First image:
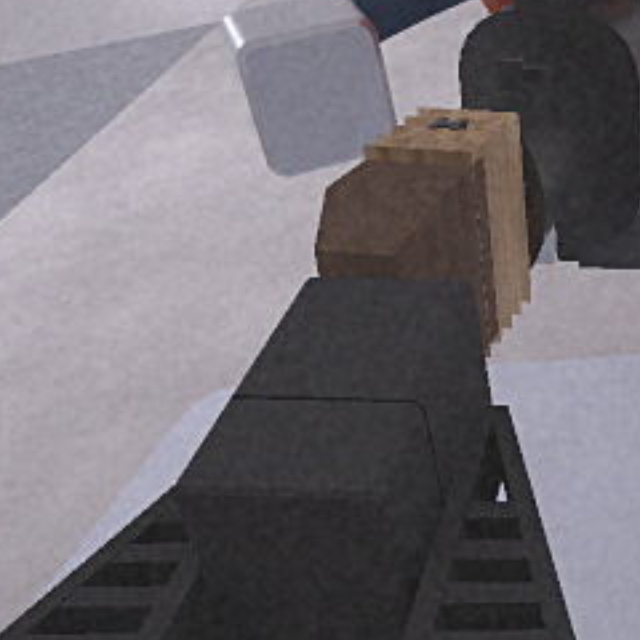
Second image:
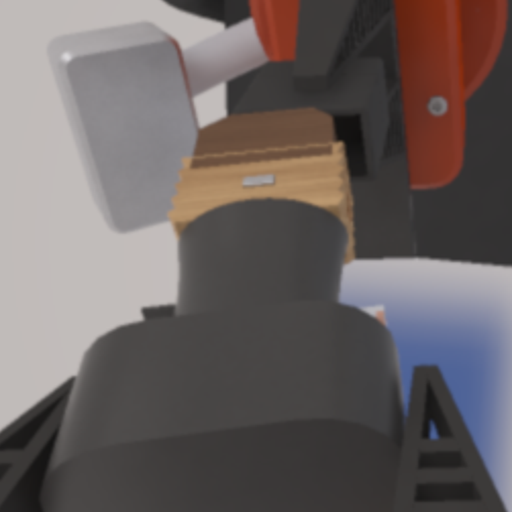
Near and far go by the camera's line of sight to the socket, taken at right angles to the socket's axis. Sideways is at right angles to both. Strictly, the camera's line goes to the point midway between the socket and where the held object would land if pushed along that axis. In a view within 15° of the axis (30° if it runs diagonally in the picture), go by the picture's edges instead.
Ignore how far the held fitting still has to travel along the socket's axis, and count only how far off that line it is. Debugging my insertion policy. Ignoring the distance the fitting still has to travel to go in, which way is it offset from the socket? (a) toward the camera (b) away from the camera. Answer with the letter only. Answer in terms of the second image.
a
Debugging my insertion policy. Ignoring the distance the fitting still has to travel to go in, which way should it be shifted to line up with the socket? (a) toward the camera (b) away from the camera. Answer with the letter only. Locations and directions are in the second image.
b
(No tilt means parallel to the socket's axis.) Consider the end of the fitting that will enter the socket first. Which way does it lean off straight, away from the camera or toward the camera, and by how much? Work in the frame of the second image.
Toward the camera, 2°
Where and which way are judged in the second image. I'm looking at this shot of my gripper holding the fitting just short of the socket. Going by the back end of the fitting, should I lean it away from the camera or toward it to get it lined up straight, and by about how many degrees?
Toward the camera, 2°
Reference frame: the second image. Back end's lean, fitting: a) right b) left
a
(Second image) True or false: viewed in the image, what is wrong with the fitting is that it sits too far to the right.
False
